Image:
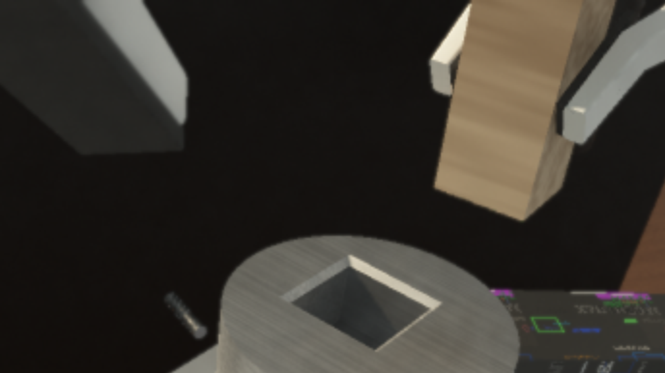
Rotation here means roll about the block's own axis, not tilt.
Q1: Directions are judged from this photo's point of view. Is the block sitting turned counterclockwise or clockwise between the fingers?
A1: Counterclockwise
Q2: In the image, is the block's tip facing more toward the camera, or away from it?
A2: Away
